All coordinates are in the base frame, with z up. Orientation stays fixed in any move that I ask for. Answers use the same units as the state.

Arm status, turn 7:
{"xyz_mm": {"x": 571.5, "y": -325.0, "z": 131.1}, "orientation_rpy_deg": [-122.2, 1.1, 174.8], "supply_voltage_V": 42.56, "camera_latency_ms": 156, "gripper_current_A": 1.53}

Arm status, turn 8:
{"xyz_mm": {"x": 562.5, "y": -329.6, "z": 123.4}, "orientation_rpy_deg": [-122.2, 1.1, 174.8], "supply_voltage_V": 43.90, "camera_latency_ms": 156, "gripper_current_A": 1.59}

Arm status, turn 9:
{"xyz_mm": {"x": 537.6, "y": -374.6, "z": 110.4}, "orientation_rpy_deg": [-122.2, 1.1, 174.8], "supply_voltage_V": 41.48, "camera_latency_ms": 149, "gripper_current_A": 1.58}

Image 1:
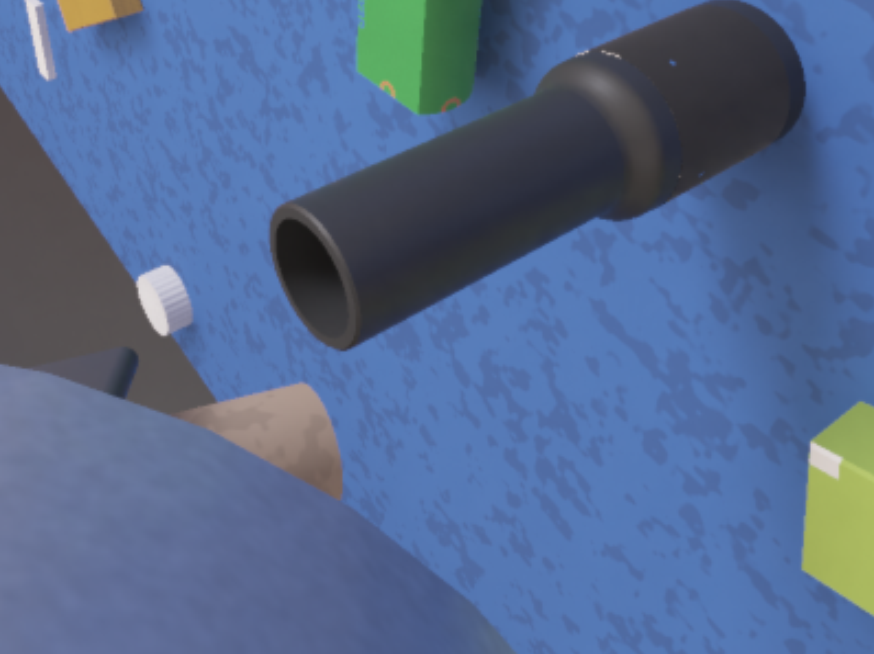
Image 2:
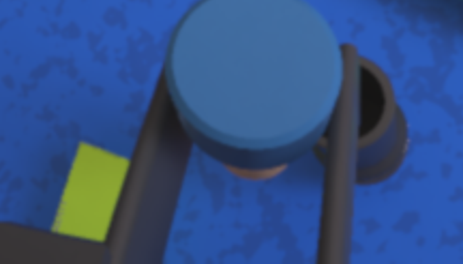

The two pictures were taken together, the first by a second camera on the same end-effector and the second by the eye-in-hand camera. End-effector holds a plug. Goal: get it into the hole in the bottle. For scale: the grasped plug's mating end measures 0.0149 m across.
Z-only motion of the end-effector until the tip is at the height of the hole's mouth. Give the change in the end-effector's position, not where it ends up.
{"x": 0.0, "y": 0.0, "z": -9.4}

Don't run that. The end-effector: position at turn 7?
{"x": 571.5, "y": -325.0, "z": 131.1}

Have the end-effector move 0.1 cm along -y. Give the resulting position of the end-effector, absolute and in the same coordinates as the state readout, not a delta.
{"x": 537.6, "y": -375.6, "z": 110.4}
